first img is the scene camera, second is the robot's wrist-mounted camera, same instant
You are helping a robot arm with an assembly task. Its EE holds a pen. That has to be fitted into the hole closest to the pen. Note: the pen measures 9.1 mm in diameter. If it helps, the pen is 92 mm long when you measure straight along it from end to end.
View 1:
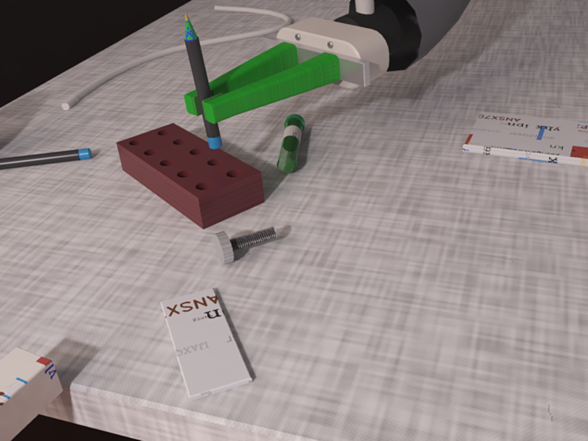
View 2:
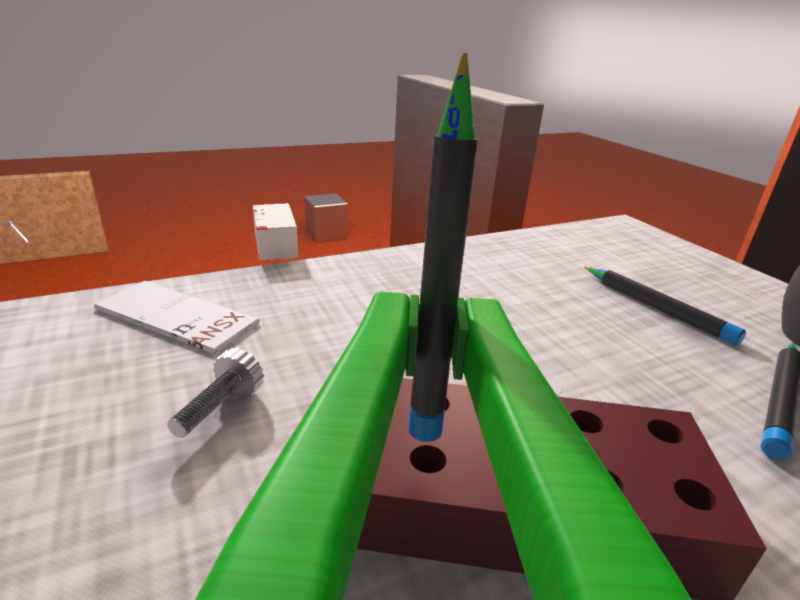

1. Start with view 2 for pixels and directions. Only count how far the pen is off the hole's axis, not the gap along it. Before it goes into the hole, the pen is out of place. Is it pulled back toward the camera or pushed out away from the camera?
Pulled back
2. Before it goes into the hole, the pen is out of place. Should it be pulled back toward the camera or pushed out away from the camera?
Pushed out
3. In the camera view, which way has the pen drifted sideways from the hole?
To the left
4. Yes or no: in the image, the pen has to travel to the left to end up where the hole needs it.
No
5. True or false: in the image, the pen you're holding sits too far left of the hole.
True
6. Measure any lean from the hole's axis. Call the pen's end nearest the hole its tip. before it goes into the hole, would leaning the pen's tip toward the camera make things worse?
yes
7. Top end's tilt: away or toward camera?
away
